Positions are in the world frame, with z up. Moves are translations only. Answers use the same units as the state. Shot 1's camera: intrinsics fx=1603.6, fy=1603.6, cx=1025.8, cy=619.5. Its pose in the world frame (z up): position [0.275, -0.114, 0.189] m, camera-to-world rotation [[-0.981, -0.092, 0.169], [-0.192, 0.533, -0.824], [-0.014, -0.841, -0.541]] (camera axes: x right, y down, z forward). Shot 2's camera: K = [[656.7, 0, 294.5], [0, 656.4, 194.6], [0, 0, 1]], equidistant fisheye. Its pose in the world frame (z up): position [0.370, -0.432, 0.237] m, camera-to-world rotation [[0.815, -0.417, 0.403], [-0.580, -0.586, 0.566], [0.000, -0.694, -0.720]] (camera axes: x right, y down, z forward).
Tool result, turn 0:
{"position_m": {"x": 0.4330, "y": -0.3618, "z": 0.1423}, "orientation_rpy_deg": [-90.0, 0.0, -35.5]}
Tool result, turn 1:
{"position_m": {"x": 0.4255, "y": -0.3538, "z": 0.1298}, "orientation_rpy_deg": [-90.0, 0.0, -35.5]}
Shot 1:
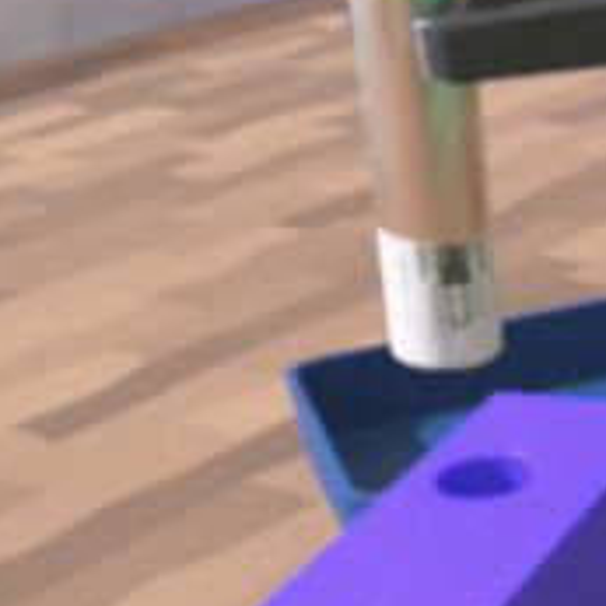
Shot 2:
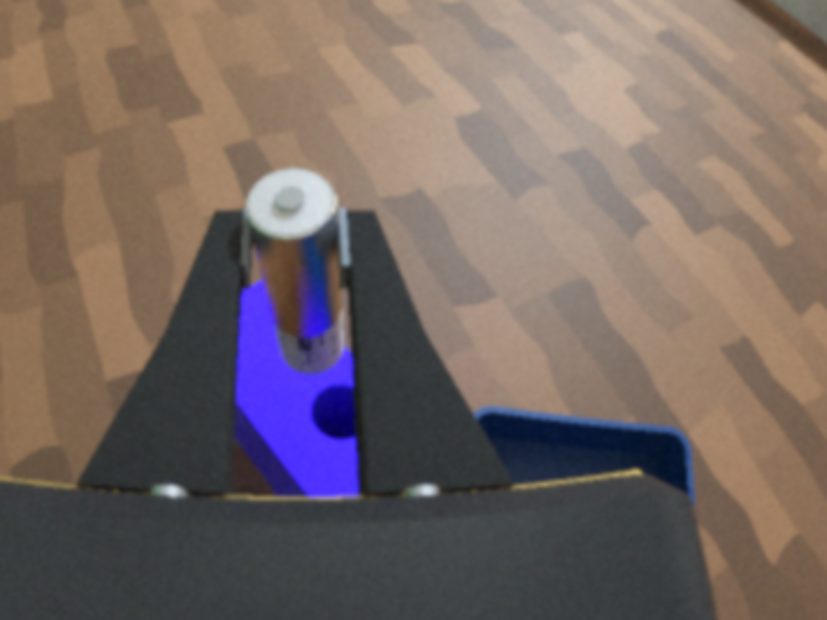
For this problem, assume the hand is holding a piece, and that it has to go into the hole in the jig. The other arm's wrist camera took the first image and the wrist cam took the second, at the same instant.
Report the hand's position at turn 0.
{"x": 0.4330, "y": -0.3618, "z": 0.1423}

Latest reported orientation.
[-90.0, 0.0, -35.5]

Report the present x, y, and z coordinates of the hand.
{"x": 0.4255, "y": -0.3538, "z": 0.1298}
